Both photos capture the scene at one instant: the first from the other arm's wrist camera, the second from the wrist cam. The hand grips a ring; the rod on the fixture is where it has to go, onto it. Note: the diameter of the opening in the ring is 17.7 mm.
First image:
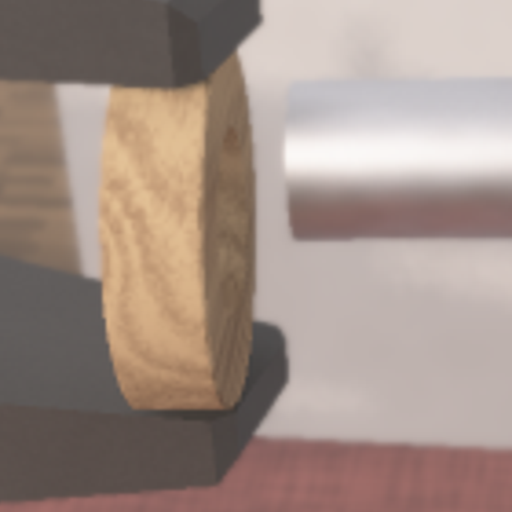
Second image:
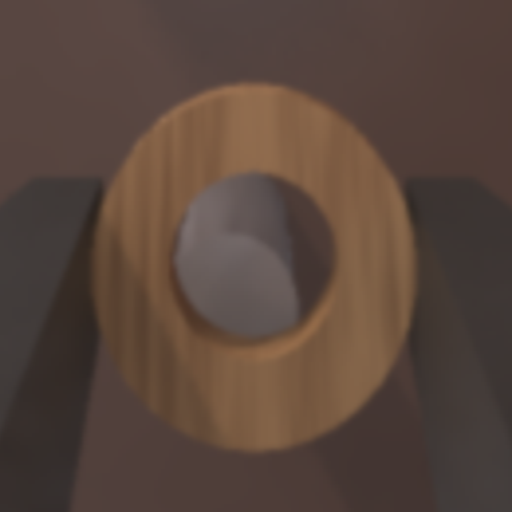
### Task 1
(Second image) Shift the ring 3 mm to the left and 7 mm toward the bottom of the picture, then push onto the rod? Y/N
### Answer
Yes. It's already straight, so go ahead.
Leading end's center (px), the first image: [232, 223]
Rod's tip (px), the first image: [294, 160]
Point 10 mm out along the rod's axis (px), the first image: [189, 161]
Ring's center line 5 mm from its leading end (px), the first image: [178, 224]
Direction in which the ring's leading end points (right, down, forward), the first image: [1.00, -0.01, -0.06]
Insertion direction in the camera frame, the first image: [1.00, -0.01, -0.06]
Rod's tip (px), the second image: [230, 307]
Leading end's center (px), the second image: [254, 246]
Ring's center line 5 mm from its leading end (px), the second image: [254, 256]
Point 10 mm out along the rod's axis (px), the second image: [228, 332]
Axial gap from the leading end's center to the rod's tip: 5 mm
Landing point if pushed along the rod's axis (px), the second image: [254, 236]
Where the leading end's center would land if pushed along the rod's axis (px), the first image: [288, 223]
